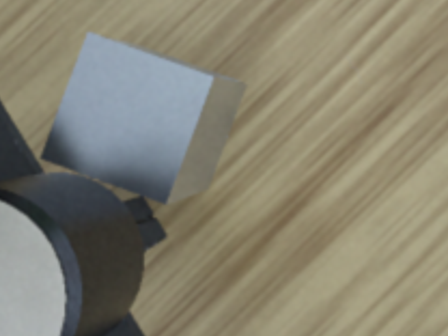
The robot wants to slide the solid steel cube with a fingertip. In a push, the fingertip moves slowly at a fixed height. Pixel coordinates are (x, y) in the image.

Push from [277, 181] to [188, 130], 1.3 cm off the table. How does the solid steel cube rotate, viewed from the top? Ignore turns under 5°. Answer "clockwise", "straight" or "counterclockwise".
straight

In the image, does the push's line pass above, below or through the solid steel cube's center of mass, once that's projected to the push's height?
Through it

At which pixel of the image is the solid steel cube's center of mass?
[153, 117]
